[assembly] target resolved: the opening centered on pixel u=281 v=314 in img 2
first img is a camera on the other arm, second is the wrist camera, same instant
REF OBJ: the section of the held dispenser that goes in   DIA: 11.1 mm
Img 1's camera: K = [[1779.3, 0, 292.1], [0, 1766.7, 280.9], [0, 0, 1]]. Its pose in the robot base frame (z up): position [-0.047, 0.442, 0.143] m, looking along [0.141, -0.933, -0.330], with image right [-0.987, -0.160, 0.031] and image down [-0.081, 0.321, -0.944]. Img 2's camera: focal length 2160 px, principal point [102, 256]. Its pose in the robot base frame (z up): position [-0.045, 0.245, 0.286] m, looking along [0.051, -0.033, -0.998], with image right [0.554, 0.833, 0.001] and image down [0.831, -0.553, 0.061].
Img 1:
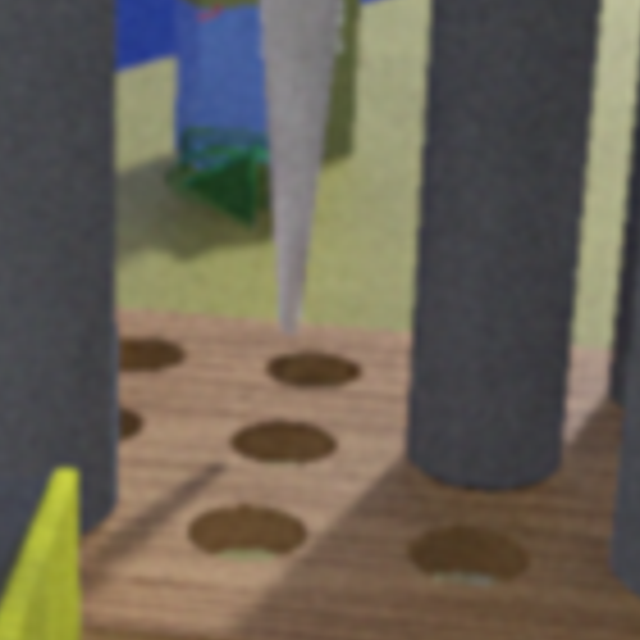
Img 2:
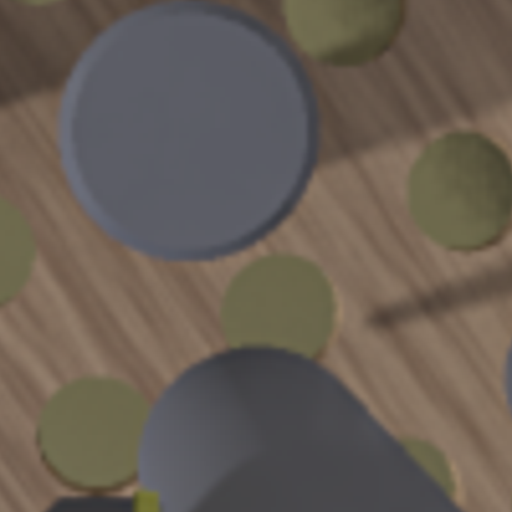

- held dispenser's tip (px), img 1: [289, 331]
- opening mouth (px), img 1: [283, 442]
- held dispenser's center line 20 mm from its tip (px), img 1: [294, 176]
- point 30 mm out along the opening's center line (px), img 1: [291, 204]
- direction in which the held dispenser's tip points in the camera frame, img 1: [-0.03, 0.94, 0.33]
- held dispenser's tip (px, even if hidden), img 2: [219, 383]
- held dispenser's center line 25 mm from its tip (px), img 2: [234, 415]
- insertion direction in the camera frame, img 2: [0.00, -0.06, 1.00]
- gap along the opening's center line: 10.7 mm
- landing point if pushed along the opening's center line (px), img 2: [214, 371]
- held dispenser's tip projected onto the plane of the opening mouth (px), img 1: [287, 411]

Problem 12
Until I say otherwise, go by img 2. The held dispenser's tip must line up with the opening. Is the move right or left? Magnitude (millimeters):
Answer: 7.2 mm right

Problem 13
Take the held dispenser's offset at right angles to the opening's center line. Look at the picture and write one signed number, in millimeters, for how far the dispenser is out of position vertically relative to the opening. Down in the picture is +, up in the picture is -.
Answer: +6.2 mm

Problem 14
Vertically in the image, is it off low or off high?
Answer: Low
